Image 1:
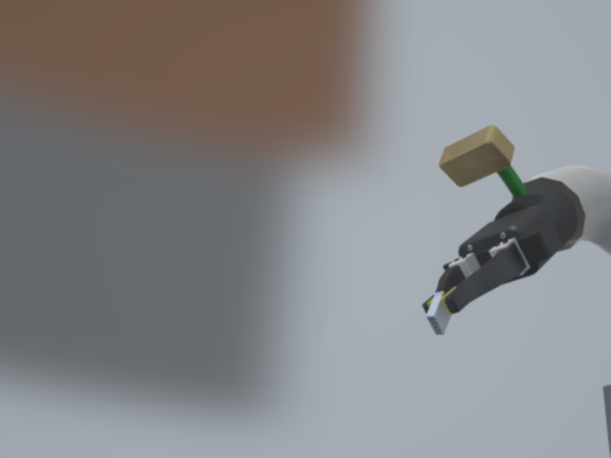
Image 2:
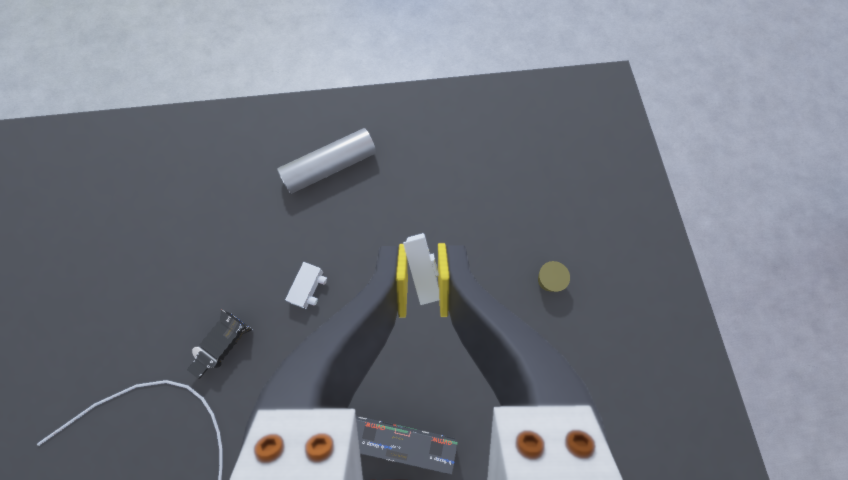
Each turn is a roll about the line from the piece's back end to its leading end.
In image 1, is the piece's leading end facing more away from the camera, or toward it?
toward
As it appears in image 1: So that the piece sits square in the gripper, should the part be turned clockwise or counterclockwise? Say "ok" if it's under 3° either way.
counterclockwise
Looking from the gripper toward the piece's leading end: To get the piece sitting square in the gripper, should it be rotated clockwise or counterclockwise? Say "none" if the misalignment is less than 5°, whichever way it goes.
clockwise
